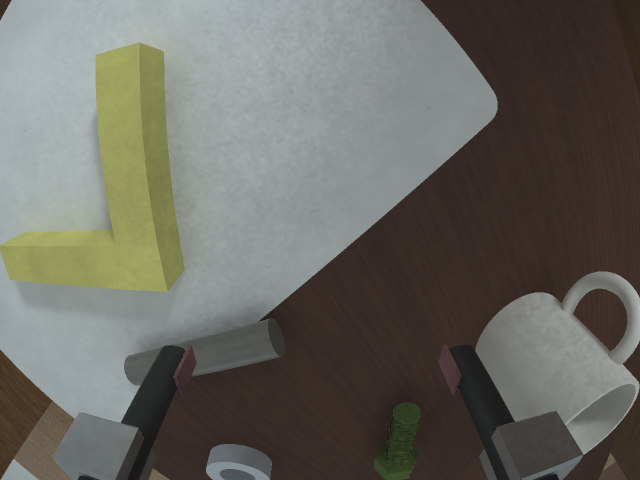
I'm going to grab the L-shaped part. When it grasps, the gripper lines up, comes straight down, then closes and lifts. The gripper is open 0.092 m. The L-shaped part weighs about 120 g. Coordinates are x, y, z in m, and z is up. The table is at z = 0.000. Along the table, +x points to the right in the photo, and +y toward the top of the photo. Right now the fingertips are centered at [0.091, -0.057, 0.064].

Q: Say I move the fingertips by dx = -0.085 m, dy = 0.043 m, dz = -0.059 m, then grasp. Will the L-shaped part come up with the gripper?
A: Yes
